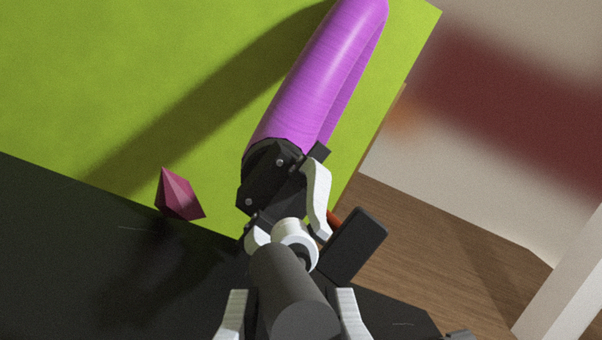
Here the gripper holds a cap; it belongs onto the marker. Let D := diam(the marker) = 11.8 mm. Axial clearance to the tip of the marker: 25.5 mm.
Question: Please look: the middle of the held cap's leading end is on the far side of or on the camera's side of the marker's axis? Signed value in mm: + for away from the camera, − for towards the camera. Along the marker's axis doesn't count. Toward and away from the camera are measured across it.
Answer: -14
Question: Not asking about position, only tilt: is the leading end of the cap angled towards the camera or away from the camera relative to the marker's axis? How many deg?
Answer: away, 2 degrees
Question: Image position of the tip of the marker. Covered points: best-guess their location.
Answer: (300, 270)
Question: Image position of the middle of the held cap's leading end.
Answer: (273, 265)
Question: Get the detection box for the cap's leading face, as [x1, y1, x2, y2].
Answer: [248, 241, 296, 289]
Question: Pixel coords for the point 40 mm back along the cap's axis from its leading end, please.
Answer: (297, 317)
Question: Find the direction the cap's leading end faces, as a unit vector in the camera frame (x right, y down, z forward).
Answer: [-0.20, -0.10, 0.97]
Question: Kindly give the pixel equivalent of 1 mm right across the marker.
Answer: 2.6
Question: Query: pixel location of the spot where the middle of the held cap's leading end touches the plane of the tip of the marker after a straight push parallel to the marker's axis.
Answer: (269, 240)
